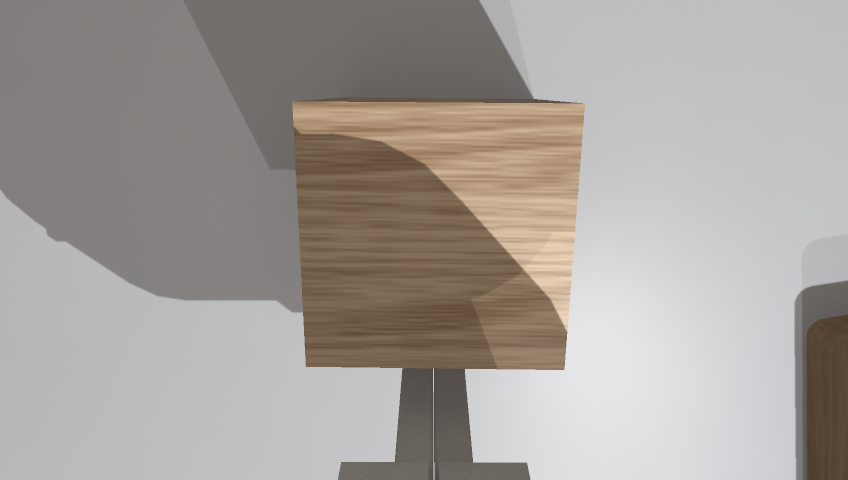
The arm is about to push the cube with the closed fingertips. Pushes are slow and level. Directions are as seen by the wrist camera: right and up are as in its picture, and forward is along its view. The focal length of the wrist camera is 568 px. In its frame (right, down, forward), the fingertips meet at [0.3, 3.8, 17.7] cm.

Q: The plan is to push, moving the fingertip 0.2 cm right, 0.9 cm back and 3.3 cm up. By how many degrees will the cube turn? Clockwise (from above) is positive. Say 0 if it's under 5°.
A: 0

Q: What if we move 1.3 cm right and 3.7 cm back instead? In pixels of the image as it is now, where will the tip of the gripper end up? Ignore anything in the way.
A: [489, 393]
